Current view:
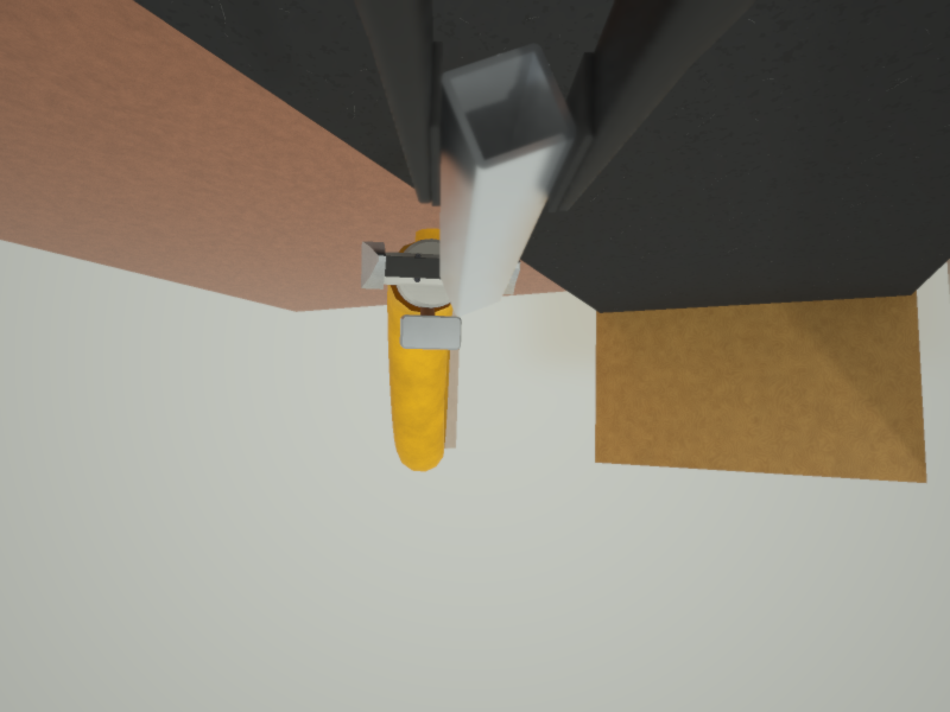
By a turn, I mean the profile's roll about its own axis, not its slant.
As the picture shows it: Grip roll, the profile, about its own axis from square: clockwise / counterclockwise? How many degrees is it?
counterclockwise, 23.5 deg

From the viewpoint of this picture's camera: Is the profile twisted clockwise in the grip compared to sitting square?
no

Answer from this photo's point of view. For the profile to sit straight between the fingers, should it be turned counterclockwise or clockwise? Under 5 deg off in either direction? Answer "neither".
clockwise
